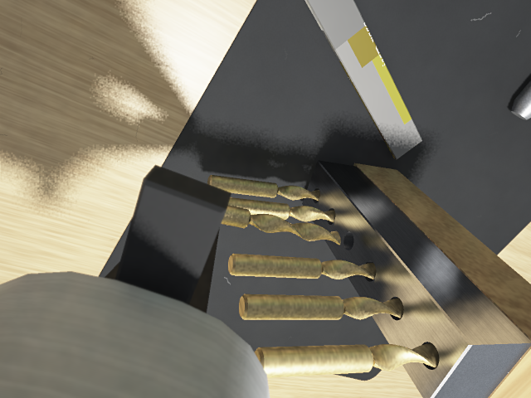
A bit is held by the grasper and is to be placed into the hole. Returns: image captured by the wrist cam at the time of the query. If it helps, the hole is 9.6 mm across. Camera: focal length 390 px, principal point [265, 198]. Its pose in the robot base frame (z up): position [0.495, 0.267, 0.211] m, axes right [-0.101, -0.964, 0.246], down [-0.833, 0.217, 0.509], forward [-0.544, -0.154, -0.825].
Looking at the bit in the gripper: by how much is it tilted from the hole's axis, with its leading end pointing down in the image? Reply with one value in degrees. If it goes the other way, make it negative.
6
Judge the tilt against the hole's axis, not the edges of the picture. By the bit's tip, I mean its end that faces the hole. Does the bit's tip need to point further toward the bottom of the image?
No
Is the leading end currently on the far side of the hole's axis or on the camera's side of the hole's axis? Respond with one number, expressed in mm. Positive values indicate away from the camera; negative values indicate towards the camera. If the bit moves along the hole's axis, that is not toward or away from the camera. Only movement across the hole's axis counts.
-2.4
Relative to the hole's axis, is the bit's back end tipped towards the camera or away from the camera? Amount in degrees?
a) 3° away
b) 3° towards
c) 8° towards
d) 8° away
b
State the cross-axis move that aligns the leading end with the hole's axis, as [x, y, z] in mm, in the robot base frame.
[-2.2, 0.9, -1.3]
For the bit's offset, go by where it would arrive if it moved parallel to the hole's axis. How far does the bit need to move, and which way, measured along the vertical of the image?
1.2 mm toward the bottom
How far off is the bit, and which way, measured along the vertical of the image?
1.2 mm toward the top
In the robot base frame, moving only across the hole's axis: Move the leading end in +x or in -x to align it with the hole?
-x
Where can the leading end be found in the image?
[337, 237]
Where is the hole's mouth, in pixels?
[348, 241]
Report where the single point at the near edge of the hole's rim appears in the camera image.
[353, 241]
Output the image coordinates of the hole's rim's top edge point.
[349, 231]
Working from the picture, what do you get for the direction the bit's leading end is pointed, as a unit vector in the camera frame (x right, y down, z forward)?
[0.90, 0.21, 0.38]
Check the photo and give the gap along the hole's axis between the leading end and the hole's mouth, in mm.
8.0 mm
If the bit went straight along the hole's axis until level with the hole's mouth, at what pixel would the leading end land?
[351, 239]
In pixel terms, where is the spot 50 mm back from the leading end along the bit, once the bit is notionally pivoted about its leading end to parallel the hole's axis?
[243, 230]
